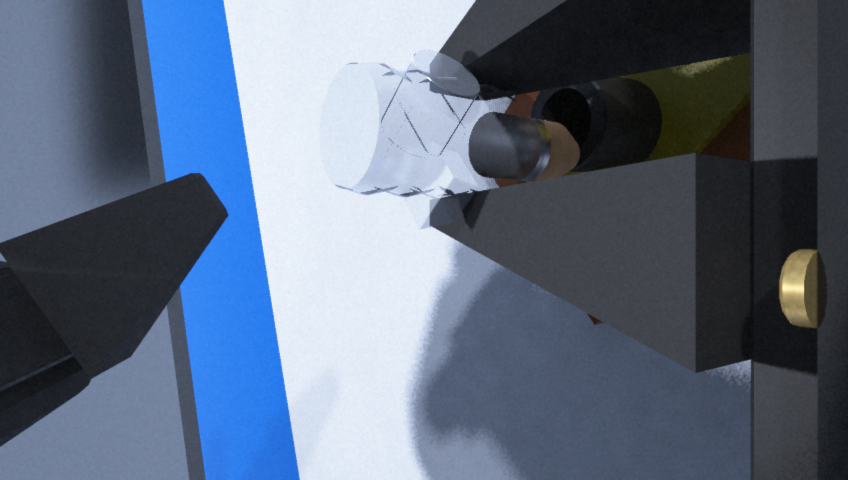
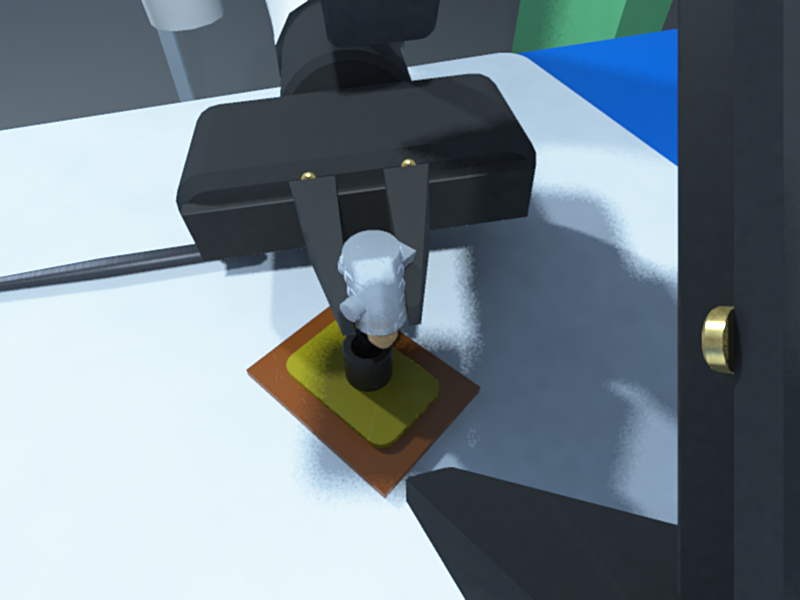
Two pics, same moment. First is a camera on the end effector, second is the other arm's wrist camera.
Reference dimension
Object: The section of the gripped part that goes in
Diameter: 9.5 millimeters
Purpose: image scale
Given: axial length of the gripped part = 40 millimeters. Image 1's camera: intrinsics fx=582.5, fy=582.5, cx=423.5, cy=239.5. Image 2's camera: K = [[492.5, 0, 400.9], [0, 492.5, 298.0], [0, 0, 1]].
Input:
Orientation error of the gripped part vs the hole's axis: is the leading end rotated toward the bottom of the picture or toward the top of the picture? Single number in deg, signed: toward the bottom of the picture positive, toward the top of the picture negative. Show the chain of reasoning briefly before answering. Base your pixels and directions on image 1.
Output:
Leading end at (566, 154)
30 mm back along its center line: (415, 135)
If it were straight, that would be at (415, 152)
The difference has a component of 16.7 px toward the top of the picture
At about 7.64 px/mm, that's 16.7 / 7.64 = 2.2 mm
Its tail end leans asin(2.2 / 30) = 4° that way, so its leading end points toward the bottom of the picture
=> 4
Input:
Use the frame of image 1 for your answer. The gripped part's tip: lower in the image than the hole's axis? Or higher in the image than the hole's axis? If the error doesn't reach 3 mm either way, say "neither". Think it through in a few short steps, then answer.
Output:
Leading end at (566, 154), hole at (564, 122)
Gap along the axis ≈ 0.3 mm
Pushed straight in, it lands at (568, 154)
Its miss has a component of 32.6 px toward the bottom of the picture
Scale that way ≈ 6.24 px/mm
Offset = 32.6 / 6.24 = 5.2 mm
=> Lower
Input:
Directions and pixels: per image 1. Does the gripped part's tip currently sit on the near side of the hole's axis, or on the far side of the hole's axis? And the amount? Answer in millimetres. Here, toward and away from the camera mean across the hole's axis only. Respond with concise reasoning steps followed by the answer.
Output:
Image 1: leading end at (566, 154), hole at (564, 122)
Image 2: leading end at (383, 341), hole at (367, 345)
Let g be the gap along the axis, d the offset away from image 1's camera, and s the offset downward in image 1
s ≈ 5.2 mm
In image 1 it looks -1.0 mm out along the axis: 0.66 g + 0.75 d - 0.03 s = -1.0
In image 2 it looks 0.8 mm out along the axis: 0.6 g - 0.79 d - 0.1 s = 0.8
Solving: g = 0.3 mm, d = -1.4 mm
=> Near side, 1.4 mm
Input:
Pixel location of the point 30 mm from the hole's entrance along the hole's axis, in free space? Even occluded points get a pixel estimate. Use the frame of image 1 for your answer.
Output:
(413, 112)
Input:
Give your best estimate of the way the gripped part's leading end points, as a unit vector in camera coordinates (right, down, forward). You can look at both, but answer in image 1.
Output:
[0.81, 0.00, 0.58]
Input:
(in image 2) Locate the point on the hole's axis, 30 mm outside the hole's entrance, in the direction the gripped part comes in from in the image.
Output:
(363, 280)
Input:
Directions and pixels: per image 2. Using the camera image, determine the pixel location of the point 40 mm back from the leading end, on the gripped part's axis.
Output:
(371, 249)
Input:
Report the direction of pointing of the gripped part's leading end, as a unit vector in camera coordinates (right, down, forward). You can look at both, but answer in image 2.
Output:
[0.06, 0.67, 0.74]
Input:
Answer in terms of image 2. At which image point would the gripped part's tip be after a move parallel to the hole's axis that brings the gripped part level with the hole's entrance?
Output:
(383, 342)
